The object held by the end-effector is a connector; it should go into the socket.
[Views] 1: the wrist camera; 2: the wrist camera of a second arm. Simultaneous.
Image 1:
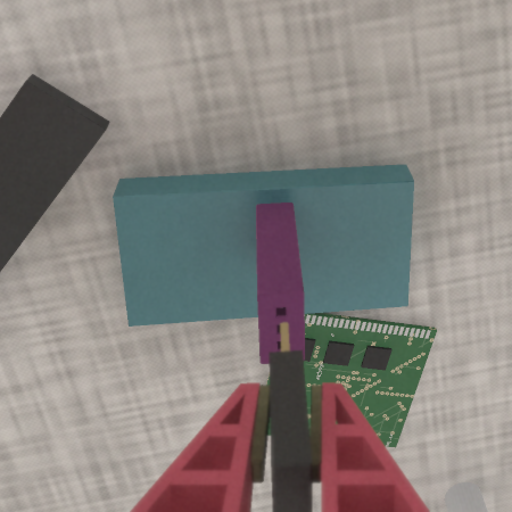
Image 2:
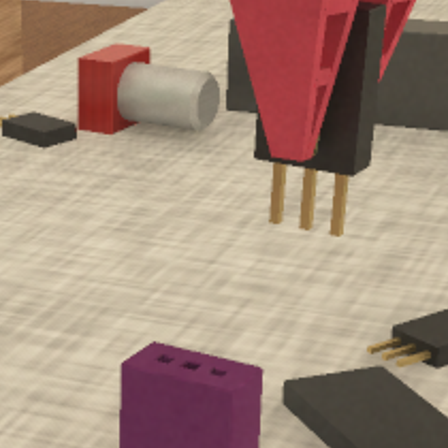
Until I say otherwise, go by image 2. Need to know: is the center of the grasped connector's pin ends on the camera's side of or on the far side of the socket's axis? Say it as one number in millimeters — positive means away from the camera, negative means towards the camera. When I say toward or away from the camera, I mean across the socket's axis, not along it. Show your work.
Image 2: tip at [305, 228], socket at [191, 365]
Image 1: tip at [284, 346], socket at [281, 329]
Let g be the gap along the axis, d the offset away from image 2's camera, and s the offset to the right in image 2
s ≈ 17.2 mm
In image 2 it looks 21.5 mm out along the axis: 0.91 g + 0.41 d - 0.01 s = 21.5
In image 1 it looks 0.4 mm across the axis (right is positive): -0.91 d - 0.41 s = 0.4
Solving: g = 27.5 mm, d = -8.2 mm
So: -8.2
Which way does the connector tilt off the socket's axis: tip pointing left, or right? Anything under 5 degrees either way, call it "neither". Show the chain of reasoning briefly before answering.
Tip at [305, 228]
10 mm back along its center line: [311, 165]
If it were straight, that would be at [309, 165]
The difference has a component of 1.5 px right
At about 6.73 px/mm, that's 1.5 / 6.73 = 0.2 mm
Its rear end leans asin(0.2 / 10) = 1° that way, so its tip points left
So: neither
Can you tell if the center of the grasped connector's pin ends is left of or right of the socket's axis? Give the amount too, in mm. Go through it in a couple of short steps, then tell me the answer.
Tip at [305, 228], socket at [191, 365]
Gap along the axis ≈ 27.6 mm
Pushed straight in, it lands at [295, 390]
Its miss has a component of 105.2 px right
Scale that way ≈ 6.12 px/mm
Offset = 105.2 / 6.12 = 17.2 mm
So: Right, 17.2 mm
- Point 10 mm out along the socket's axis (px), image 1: [283, 358]
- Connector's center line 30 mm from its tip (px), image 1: [291, 479]
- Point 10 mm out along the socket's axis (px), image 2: [192, 310]
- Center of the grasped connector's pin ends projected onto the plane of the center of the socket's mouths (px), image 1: [279, 264]
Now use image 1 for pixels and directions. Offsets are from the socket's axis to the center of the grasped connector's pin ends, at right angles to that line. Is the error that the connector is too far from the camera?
No
